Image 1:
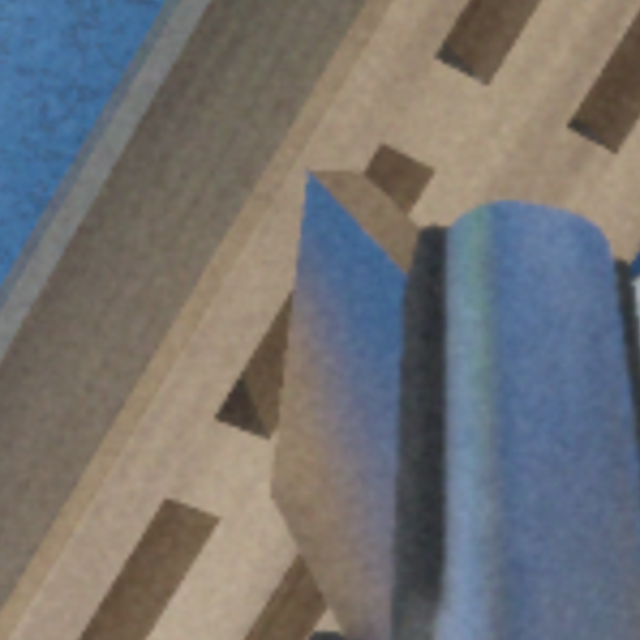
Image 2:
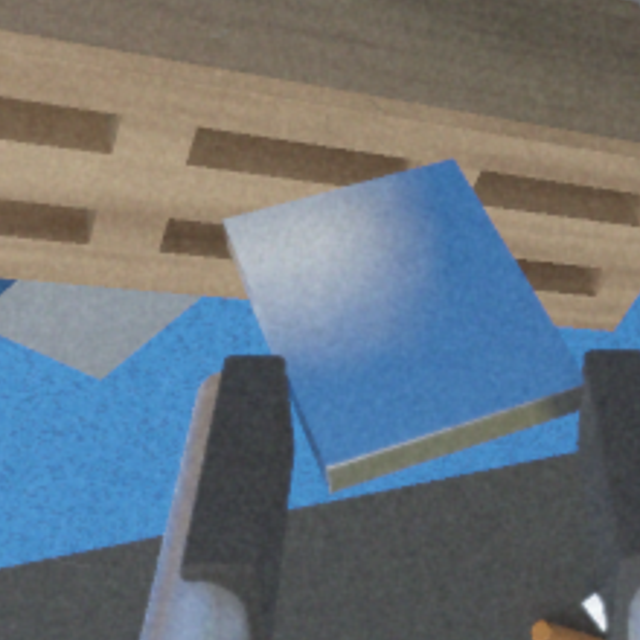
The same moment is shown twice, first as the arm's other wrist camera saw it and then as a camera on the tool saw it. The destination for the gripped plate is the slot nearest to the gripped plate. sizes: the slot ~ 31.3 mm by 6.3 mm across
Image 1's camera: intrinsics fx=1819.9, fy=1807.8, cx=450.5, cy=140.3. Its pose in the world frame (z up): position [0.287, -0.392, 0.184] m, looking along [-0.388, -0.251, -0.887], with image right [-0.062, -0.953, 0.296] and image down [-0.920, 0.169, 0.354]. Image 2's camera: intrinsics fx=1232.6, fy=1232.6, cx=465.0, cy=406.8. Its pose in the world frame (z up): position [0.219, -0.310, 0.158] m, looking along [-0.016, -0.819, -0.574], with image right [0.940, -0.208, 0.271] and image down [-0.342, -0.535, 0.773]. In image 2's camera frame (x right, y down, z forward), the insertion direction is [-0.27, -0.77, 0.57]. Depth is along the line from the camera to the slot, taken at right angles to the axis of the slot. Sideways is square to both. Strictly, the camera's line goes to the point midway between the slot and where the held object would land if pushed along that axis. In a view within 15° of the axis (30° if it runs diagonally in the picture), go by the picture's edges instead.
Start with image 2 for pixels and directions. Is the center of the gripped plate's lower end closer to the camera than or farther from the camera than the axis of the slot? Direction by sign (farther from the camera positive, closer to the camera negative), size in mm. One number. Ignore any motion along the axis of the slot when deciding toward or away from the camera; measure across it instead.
-3.9
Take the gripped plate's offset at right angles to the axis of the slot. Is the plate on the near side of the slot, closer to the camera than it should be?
Yes
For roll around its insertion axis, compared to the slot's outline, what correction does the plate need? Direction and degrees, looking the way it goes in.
Clockwise 23°
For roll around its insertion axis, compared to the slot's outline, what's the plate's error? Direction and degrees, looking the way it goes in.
Counterclockwise 23°
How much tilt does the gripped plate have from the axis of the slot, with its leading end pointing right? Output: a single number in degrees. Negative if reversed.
-7
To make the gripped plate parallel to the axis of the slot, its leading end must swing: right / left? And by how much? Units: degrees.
right, 7 deg
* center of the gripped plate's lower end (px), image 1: (314, 335)
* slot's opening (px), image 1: (324, 295)
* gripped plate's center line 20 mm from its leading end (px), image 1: (377, 423)
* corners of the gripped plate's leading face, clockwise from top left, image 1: (307, 168), (361, 171), (321, 493), (269, 493)
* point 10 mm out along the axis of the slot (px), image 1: (350, 342)
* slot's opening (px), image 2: (307, 162)
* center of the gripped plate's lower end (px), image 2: (341, 201)
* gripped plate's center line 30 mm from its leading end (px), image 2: (430, 377)
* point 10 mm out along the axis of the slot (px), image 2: (323, 214)
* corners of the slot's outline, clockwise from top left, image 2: (197, 126), (422, 160), (406, 195), (185, 165)
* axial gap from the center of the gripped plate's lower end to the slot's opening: 12.7 mm
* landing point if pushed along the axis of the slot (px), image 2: (320, 135)
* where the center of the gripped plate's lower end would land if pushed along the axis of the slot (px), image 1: (283, 274)
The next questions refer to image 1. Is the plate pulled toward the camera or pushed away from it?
pulled
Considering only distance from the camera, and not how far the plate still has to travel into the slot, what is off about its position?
It is too close to the camera
